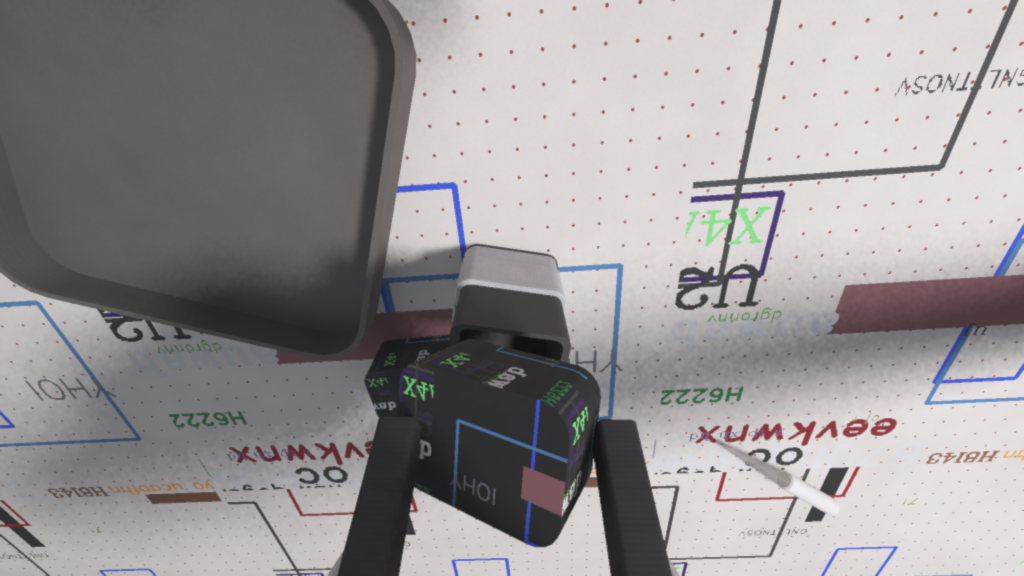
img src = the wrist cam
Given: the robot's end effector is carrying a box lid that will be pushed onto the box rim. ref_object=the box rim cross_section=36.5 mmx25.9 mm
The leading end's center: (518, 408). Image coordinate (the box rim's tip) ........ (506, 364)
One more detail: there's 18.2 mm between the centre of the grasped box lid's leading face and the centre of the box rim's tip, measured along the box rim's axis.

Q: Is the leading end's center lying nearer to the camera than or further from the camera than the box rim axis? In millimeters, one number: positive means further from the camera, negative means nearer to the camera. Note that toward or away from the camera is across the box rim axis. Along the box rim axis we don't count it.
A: -0.6
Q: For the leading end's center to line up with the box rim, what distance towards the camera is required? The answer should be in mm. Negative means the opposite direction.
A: -0.6
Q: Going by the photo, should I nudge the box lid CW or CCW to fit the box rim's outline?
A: Nudge it 10° CW.
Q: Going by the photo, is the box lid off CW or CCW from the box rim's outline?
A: It's off 10° CCW.
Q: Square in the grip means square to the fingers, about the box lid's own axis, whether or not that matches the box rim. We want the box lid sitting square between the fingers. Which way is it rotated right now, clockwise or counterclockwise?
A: Right now it's rotated clockwise, by 4°.
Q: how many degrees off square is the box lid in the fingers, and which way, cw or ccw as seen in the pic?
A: 4° cw
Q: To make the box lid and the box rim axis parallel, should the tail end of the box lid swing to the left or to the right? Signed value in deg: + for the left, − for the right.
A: -28
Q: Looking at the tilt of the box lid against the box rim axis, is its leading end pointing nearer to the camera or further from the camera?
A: further
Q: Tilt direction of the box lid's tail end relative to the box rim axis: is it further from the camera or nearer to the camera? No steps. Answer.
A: nearer
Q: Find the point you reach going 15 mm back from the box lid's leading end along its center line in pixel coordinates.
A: (489, 434)
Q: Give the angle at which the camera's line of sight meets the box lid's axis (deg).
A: 36
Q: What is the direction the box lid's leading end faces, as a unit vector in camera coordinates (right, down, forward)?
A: [0.48, -0.12, 0.87]
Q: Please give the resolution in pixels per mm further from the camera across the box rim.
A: 2.5
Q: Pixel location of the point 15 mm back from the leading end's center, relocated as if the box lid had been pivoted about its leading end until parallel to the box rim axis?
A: (519, 457)
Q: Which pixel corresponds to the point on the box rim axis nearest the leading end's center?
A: (505, 409)
